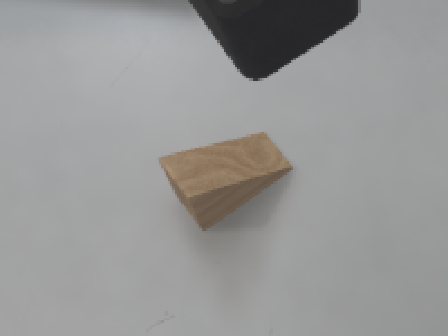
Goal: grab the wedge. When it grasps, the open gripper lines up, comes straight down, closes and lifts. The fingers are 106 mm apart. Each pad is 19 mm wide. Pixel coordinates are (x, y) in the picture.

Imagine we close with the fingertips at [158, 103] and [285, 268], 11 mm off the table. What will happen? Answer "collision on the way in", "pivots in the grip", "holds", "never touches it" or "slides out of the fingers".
holds
